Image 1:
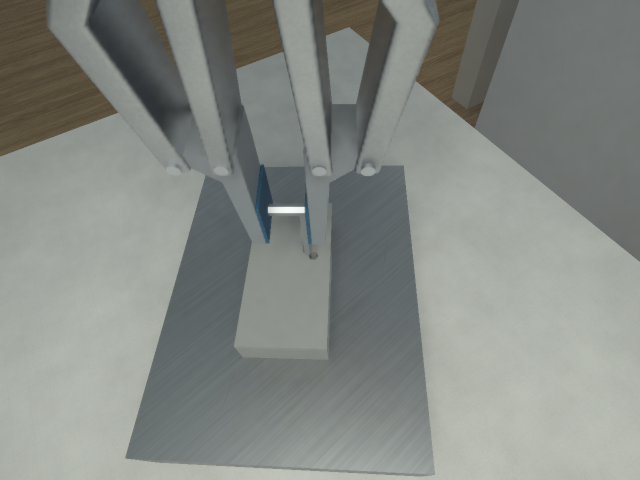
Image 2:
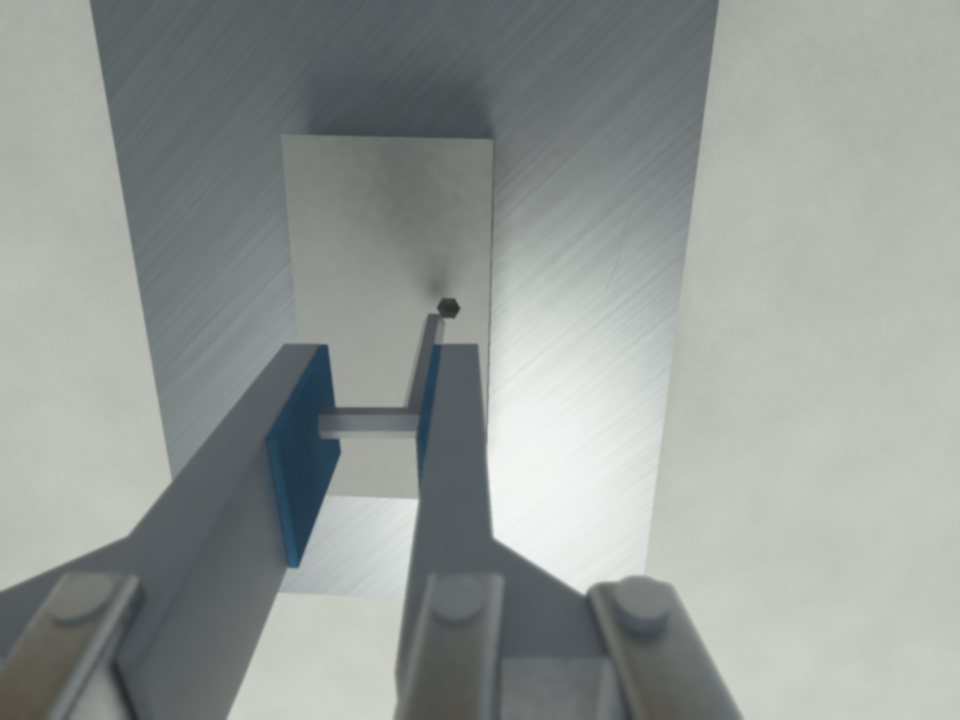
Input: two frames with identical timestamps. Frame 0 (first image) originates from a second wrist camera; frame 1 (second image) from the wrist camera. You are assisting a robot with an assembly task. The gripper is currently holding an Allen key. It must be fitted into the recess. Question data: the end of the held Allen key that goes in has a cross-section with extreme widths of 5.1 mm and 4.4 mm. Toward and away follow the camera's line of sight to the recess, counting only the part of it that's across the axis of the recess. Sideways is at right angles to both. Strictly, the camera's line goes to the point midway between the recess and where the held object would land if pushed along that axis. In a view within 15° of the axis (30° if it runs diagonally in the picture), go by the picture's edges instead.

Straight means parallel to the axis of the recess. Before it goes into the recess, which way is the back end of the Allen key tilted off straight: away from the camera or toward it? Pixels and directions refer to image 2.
The back end is tilted 4.6° away from the camera.
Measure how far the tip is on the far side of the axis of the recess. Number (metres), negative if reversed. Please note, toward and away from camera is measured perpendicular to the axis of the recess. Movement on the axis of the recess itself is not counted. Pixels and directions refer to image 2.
0.002
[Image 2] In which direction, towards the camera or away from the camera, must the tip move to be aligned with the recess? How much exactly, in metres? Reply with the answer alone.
Towards, 0.002 m
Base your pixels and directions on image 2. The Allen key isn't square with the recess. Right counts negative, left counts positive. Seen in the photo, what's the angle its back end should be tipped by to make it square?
4.6°
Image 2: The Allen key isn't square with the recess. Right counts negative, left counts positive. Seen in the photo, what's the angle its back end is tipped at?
-4.6°
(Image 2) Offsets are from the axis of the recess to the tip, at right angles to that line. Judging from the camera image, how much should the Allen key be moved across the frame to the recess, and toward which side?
2 mm toward the right
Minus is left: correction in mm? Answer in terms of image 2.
2 mm
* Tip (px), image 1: [307, 251]
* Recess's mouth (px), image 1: [313, 255]
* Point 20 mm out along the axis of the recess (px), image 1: [310, 235]
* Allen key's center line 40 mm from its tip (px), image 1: [302, 213]
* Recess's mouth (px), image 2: [448, 308]
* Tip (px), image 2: [434, 322]
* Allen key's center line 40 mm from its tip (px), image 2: [416, 414]
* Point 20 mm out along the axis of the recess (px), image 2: [438, 334]
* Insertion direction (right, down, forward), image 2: [0.04, -0.33, 0.94]
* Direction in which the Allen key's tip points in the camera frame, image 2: [0.00, -0.43, 0.90]
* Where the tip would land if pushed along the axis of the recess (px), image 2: [437, 313]
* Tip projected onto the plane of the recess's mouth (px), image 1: [308, 257]
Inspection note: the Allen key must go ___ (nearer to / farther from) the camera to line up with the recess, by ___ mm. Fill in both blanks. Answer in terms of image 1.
Farther from, 1 mm
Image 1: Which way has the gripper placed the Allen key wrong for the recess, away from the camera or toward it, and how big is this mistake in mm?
Toward the camera, 1 mm.
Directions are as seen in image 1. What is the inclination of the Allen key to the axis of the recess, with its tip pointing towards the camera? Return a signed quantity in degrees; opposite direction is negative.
-6.4
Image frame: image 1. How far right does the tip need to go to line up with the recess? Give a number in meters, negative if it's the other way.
0.003
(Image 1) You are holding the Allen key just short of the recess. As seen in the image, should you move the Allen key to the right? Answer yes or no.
Yes
